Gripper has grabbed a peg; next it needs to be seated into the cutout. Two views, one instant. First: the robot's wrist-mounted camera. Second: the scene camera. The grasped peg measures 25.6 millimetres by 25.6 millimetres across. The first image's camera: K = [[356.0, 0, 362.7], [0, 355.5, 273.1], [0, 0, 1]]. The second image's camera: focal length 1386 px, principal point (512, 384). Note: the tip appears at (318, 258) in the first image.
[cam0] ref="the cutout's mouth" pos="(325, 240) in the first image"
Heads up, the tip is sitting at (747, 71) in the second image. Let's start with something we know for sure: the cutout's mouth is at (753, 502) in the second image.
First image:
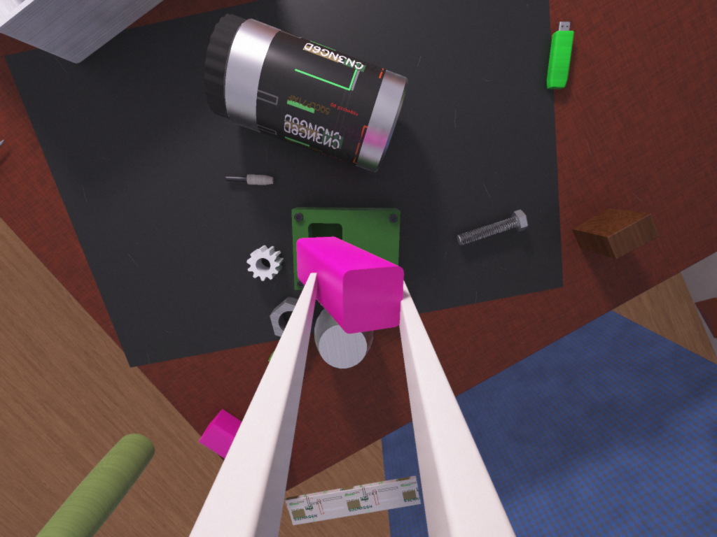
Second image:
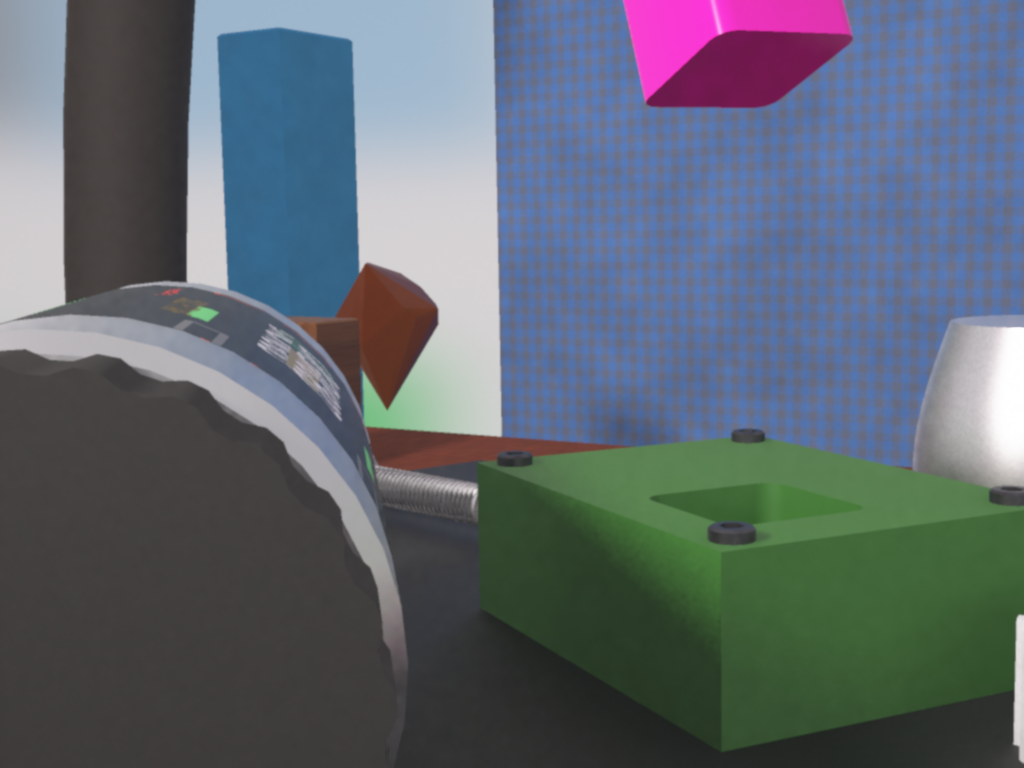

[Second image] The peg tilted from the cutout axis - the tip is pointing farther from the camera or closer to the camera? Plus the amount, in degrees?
closer, 17°
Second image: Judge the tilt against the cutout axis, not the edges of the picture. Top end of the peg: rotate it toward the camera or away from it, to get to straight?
Toward
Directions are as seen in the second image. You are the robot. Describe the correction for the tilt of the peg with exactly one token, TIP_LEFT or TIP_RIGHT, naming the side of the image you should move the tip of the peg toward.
TIP_LEFT
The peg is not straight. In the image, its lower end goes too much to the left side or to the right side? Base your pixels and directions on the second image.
right
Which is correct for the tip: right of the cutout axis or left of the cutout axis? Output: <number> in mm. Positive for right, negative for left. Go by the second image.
-1.1
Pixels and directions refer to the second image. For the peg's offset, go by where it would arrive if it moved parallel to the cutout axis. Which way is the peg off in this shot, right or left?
It's off to the left.
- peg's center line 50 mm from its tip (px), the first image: (345, 279)
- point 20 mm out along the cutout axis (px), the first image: (323, 244)
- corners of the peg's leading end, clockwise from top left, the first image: (296, 238), (338, 236), (338, 277), (297, 281)
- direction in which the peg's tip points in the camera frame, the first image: [-0.38, -0.23, 0.90]
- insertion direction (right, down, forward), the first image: [-0.02, -0.26, 0.97]
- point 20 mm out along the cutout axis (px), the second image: (753, 380)
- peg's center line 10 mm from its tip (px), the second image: (733, 14)
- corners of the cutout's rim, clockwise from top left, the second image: (640, 496), (772, 481), (872, 508), (731, 527)
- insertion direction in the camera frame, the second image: [0.02, 0.99, 0.12]
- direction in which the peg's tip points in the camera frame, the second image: [0.18, 0.96, -0.21]
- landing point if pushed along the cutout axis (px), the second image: (746, 501)
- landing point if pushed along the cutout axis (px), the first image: (327, 239)
